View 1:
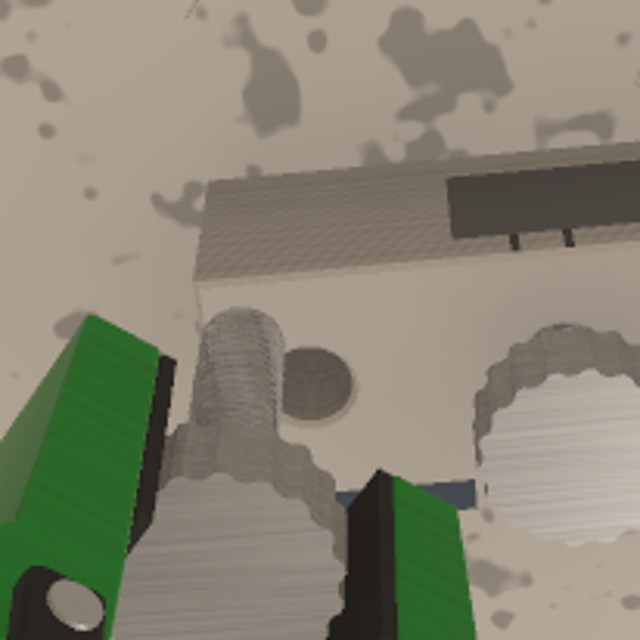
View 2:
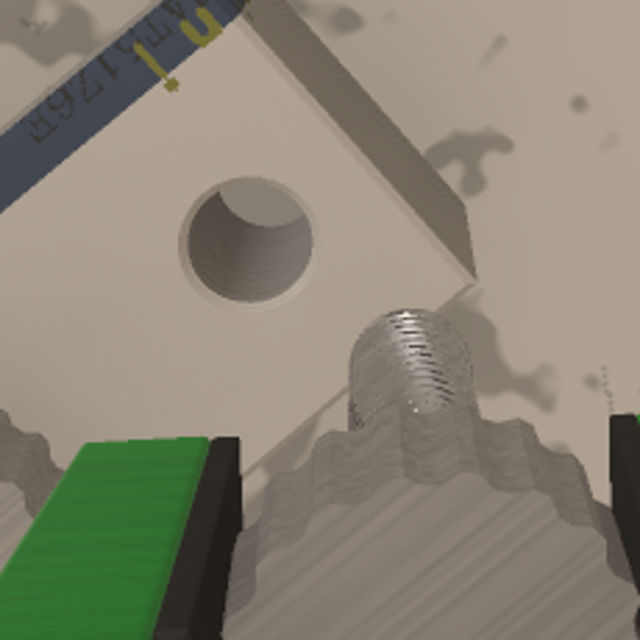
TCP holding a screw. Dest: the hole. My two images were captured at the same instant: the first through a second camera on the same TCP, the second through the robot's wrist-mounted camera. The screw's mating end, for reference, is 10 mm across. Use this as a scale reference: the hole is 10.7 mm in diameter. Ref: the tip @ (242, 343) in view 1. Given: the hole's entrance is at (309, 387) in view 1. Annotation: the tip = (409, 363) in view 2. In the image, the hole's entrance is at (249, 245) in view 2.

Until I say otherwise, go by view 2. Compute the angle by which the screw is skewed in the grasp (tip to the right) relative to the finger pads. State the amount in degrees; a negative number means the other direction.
-2

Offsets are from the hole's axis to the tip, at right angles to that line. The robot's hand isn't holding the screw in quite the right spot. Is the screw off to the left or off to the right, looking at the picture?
It's off to the right.

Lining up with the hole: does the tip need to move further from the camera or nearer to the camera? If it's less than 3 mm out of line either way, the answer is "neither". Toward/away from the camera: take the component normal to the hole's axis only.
Nearer

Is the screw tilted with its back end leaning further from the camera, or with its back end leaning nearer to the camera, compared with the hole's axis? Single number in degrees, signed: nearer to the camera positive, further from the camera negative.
-2

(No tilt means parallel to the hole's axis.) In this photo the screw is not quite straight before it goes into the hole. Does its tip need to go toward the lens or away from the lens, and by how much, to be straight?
Away from the lens, 2°
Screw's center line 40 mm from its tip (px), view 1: (222, 536)
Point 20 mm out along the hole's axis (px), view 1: (306, 478)
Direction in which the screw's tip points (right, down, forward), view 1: [-0.03, -0.39, 0.92]
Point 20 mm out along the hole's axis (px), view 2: (228, 316)
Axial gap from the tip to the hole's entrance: 12.1 mm
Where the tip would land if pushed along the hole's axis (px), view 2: (408, 318)
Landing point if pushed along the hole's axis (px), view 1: (247, 292)

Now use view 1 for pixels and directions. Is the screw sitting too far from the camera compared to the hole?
No

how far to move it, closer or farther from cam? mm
farther, 12.8 mm

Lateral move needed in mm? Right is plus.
8.3 mm

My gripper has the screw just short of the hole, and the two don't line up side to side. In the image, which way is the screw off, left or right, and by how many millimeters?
Left, 8.3 mm

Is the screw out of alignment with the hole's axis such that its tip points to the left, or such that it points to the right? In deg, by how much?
0°
